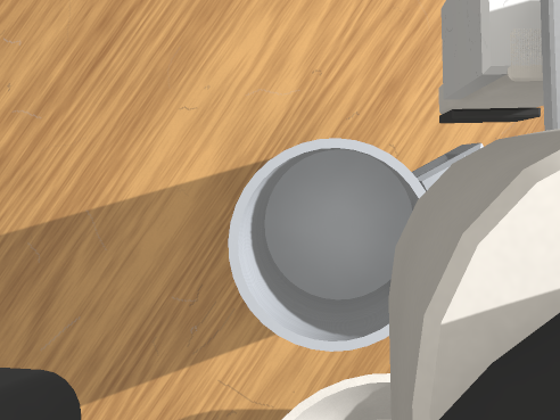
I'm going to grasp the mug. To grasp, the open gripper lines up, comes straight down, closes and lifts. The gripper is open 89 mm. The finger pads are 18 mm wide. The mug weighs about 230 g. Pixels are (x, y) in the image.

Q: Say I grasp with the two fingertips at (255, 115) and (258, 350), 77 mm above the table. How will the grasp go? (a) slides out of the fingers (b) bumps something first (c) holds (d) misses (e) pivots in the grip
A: a
